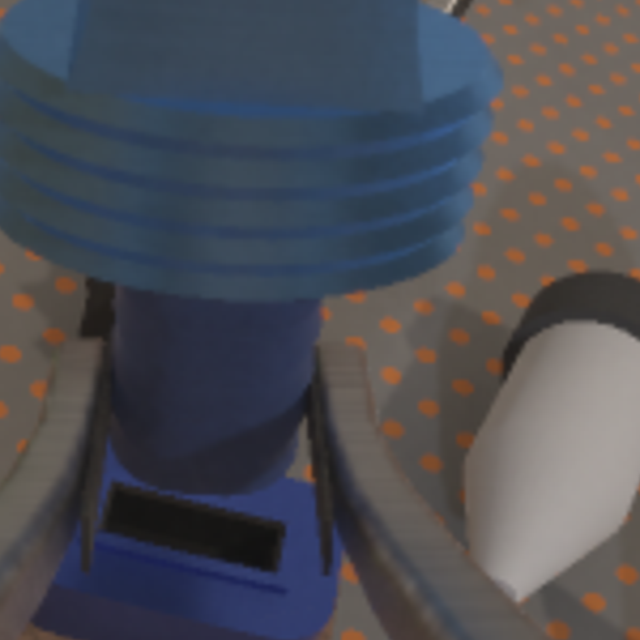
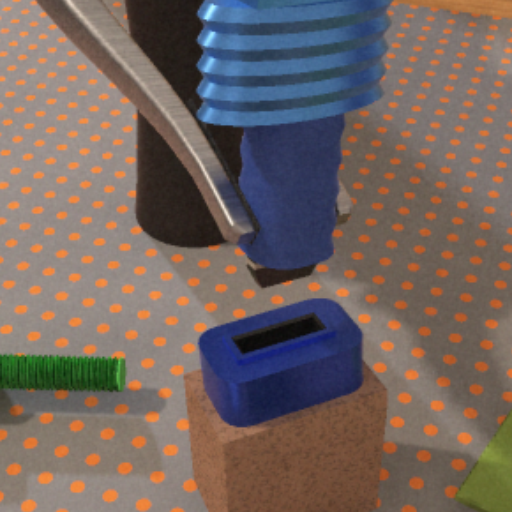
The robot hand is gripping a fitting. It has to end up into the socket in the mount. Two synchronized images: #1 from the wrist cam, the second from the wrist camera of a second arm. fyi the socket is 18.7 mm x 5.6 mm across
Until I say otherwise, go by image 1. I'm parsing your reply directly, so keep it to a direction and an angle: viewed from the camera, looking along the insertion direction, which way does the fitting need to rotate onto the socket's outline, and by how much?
clockwise 9°

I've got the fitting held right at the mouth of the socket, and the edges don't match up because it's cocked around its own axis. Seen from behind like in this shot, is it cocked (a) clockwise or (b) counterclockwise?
b

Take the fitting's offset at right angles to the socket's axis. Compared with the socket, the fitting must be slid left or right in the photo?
Right

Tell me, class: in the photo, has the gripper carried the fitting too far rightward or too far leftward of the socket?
It has carried it too far leftward.

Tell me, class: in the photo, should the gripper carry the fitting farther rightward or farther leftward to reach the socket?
It should carry it farther rightward.

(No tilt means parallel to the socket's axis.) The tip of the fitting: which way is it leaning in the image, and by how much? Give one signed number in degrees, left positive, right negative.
-7°

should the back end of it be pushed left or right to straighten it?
right

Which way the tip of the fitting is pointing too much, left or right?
It points too much to the right.
